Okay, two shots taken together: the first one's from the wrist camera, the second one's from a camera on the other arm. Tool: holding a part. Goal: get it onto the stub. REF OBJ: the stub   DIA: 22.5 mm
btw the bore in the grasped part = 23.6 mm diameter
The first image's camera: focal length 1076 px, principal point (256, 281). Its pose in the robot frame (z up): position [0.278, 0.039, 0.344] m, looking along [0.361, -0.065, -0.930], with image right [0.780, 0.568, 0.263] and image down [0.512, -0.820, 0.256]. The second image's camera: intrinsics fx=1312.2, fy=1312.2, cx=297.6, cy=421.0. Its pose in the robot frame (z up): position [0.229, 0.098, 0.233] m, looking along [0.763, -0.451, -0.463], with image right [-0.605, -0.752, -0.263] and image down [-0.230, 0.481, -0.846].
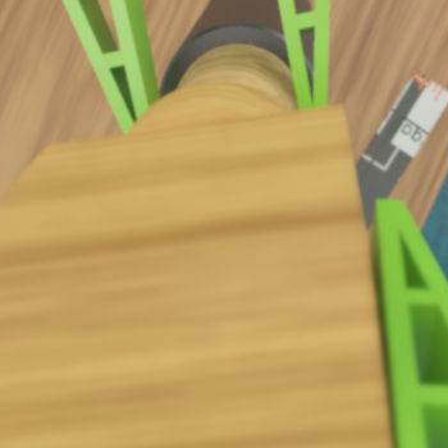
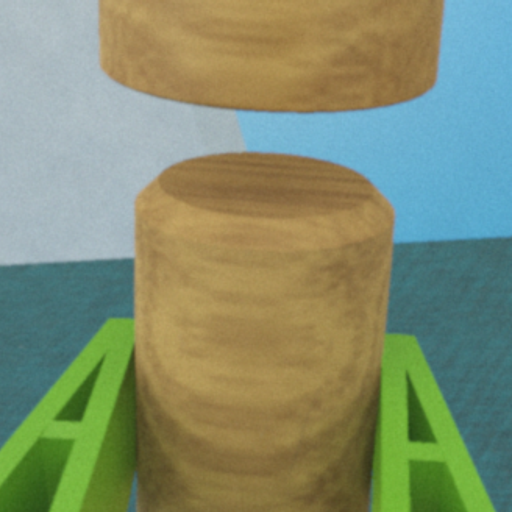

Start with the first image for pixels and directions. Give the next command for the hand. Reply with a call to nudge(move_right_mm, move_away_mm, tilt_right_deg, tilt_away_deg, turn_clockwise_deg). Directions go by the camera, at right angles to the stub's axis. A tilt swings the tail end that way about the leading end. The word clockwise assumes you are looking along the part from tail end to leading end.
nudge(0.0, 0.4, 0, 0, 0)

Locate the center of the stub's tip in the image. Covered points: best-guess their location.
(224, 170)

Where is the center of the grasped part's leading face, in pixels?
(219, 185)

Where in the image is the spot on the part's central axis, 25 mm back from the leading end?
(204, 249)

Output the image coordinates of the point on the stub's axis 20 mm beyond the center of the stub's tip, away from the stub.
(213, 212)

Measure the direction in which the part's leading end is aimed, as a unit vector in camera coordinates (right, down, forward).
[0.04, -0.36, 0.93]

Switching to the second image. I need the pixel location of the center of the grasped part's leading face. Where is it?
(268, 70)

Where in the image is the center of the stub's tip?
(266, 182)

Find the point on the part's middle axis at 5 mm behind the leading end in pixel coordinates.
(271, 8)

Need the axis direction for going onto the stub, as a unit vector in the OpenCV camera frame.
[-0.05, 0.88, 0.46]

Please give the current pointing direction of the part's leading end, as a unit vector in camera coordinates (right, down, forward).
[-0.05, 0.89, 0.46]

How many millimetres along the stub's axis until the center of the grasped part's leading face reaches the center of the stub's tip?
10 mm

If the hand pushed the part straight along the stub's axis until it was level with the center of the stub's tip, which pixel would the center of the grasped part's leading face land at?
(264, 184)

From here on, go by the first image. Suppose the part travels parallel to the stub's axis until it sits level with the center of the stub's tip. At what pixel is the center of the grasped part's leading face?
(224, 167)
